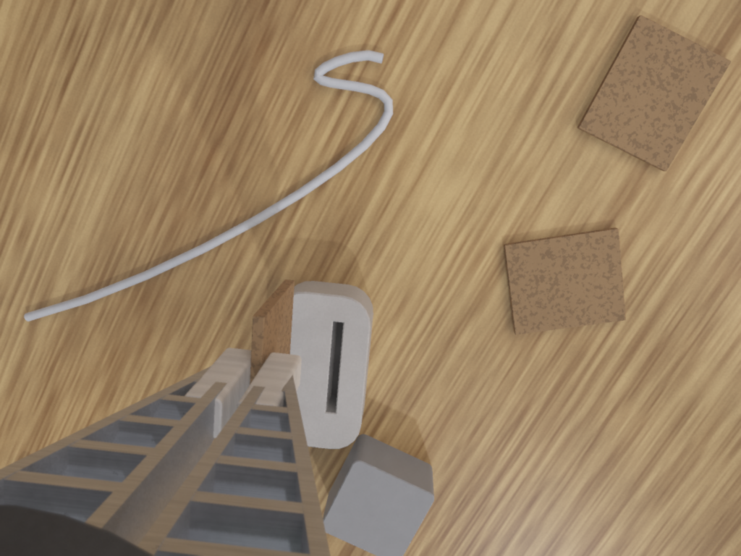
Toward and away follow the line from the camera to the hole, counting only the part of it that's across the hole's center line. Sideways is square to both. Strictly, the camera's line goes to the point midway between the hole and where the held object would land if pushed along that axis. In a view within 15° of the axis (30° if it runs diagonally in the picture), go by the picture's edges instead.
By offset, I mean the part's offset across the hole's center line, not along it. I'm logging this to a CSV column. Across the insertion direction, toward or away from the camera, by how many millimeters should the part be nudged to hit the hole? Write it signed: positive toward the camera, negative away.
-12.7
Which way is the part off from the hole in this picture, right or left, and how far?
Left, 23.1 mm
